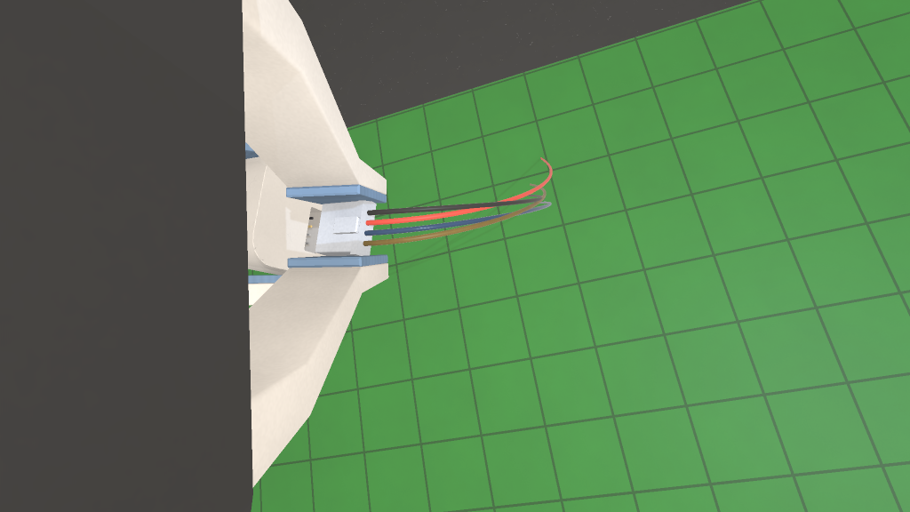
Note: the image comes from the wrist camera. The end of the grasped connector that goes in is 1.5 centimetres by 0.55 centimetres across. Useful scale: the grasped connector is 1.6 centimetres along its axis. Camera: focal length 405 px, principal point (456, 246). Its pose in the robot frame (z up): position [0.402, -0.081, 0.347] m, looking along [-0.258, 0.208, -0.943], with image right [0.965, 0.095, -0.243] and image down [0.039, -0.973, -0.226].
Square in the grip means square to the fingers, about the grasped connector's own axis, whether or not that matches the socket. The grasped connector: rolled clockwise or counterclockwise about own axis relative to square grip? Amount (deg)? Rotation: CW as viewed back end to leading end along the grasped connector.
clockwise, 14°

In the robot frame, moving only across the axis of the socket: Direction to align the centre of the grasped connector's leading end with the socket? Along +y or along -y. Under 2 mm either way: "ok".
+y

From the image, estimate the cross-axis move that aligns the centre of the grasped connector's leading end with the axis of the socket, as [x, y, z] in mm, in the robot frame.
[2.1, 3.5, -10.9]

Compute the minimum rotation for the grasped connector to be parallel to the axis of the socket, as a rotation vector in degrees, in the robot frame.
[0, 0, 0]

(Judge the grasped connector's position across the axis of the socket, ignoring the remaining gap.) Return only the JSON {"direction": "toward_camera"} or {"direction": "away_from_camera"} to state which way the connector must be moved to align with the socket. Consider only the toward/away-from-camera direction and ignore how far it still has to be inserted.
{"direction": "away_from_camera"}

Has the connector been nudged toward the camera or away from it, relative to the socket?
Toward it

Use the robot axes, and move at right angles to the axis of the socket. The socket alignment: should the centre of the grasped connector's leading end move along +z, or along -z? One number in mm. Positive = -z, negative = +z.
+10.9

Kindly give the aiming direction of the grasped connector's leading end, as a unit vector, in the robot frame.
[-0.98, -0.01, -0.19]
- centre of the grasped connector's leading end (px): (324, 230)
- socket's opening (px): (313, 230)
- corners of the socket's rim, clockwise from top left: (311, 206), (323, 211), (316, 253), (304, 250)
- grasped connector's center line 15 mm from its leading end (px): (364, 228)
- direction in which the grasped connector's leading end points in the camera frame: [-0.90, 0.02, 0.43]
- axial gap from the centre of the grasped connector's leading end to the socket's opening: 15.9 mm
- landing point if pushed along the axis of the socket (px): (286, 231)
